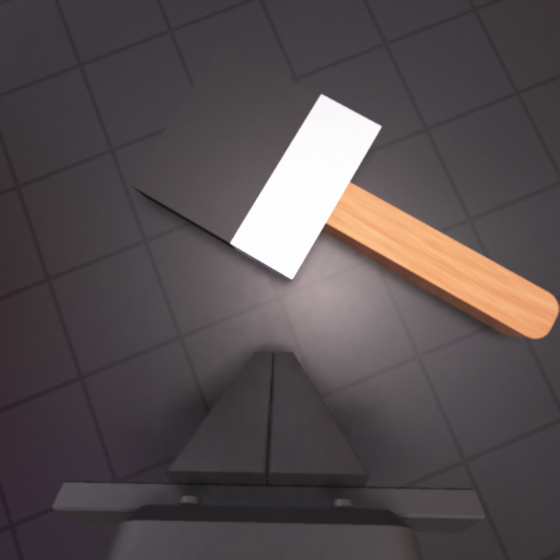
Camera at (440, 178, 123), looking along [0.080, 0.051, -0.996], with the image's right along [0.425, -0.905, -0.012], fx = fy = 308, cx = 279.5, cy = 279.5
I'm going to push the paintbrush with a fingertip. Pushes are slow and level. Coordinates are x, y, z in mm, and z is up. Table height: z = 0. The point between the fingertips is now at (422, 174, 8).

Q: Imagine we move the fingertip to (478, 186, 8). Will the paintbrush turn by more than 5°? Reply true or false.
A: false

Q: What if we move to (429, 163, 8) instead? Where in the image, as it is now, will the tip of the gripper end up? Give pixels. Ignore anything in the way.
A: (308, 351)
